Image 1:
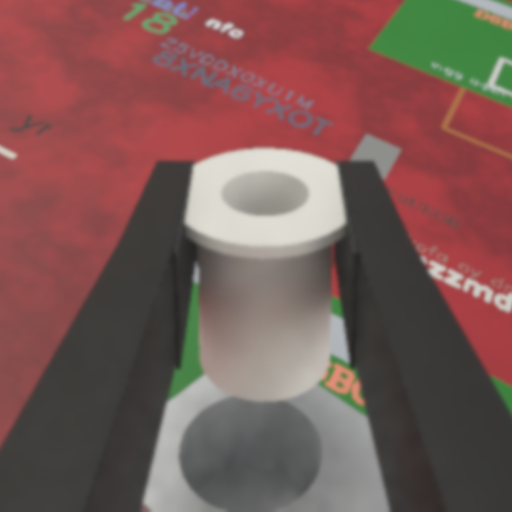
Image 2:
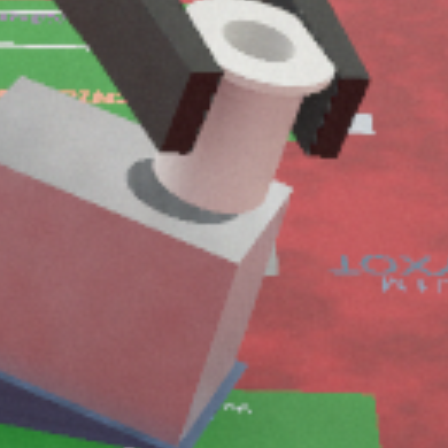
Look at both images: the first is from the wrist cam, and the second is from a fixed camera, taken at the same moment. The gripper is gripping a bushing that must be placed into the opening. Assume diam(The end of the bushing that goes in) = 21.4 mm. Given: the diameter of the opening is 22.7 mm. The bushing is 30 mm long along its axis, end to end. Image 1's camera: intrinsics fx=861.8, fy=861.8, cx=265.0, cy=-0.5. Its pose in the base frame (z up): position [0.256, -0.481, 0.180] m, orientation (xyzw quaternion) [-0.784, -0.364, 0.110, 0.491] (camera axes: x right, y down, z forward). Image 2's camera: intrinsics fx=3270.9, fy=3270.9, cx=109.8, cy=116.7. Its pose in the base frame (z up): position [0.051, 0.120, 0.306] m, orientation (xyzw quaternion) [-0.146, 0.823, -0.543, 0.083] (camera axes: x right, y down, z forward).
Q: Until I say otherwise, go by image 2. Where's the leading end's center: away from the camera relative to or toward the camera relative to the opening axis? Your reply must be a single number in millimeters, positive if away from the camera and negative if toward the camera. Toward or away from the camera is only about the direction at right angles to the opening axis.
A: -10.2

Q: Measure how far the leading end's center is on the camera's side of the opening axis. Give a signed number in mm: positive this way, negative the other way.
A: +10.2

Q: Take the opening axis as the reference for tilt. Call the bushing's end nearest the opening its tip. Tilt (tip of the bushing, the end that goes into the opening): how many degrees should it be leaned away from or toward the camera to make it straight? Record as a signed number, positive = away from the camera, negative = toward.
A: -2.3°

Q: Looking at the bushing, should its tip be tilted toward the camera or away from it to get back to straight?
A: toward

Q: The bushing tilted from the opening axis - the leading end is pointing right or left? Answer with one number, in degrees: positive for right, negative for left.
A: -1.3
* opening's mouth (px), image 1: x=250, y=449
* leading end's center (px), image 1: x=264, y=353
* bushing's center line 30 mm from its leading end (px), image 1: x=265, y=192
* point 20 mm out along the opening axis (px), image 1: x=249, y=348
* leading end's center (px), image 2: x=209, y=179
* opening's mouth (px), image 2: x=184, y=190
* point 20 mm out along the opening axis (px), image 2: x=213, y=98
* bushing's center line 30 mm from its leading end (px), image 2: x=258, y=40
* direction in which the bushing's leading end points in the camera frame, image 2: [-0.27, 0.83, 0.49]
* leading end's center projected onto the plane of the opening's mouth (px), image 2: x=196, y=222
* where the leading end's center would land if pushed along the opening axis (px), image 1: x=264, y=397

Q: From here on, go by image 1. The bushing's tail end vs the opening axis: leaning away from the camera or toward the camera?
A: away

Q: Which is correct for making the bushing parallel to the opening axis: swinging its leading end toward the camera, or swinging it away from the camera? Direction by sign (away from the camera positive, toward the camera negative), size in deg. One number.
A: +2.6
